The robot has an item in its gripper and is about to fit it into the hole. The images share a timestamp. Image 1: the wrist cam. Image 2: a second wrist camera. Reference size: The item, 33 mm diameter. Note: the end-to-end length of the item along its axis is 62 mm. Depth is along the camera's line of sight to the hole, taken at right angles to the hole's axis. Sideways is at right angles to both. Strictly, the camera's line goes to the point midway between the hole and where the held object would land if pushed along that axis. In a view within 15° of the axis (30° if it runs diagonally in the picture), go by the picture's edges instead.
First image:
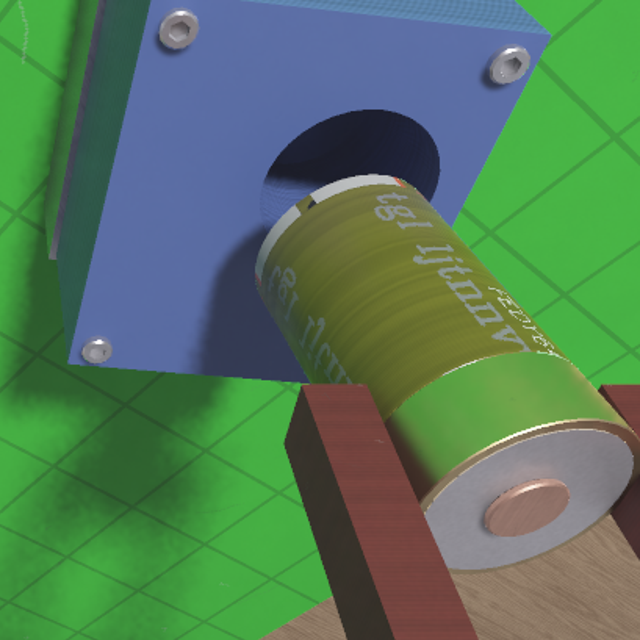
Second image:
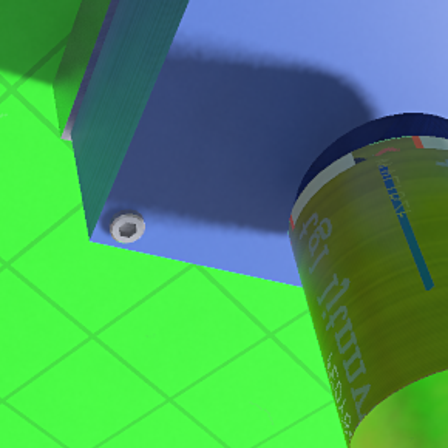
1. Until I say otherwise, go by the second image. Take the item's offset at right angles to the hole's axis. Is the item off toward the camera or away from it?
toward
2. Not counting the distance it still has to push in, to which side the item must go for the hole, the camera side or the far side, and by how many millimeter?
To the far side, 6.5 mm.
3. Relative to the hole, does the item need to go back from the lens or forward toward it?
Back from the lens, 6.5 mm.
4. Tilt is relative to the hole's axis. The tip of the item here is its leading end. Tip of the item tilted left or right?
Right
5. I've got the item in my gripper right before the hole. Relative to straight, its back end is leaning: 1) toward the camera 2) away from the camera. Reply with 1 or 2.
2
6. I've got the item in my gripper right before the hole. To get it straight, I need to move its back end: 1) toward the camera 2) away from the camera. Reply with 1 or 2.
1
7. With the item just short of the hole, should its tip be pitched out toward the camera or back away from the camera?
Back away from the camera
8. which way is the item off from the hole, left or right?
left
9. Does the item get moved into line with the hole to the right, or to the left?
right
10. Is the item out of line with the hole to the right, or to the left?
left
